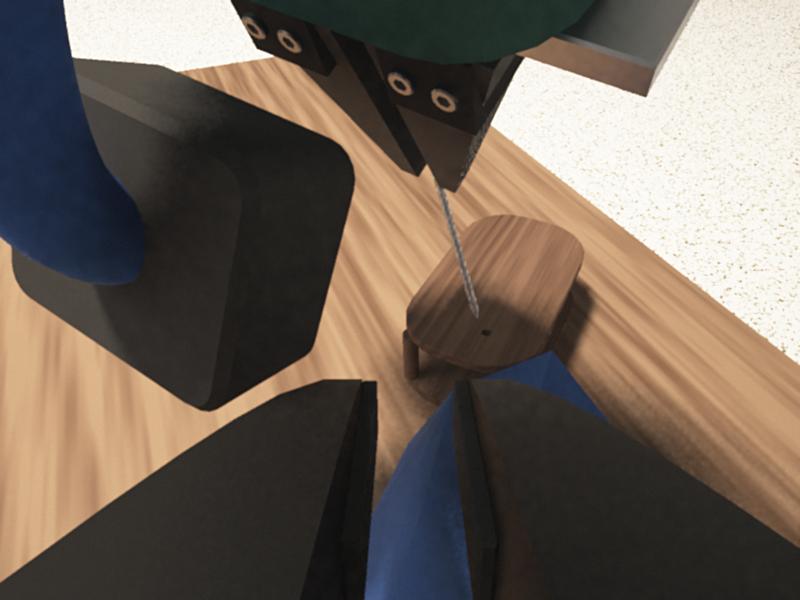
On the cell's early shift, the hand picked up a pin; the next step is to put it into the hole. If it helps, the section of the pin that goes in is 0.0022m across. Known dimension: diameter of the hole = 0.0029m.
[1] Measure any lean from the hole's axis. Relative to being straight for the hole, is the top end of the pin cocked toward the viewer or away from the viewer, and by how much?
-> Away from the viewer, 18°
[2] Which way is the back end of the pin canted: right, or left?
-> It's canted left.
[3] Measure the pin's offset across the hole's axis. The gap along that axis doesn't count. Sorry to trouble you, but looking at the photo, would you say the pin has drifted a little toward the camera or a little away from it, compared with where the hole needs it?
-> toward
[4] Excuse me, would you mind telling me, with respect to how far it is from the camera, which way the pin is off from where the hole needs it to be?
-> Too near the camera
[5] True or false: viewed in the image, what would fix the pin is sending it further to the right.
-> True
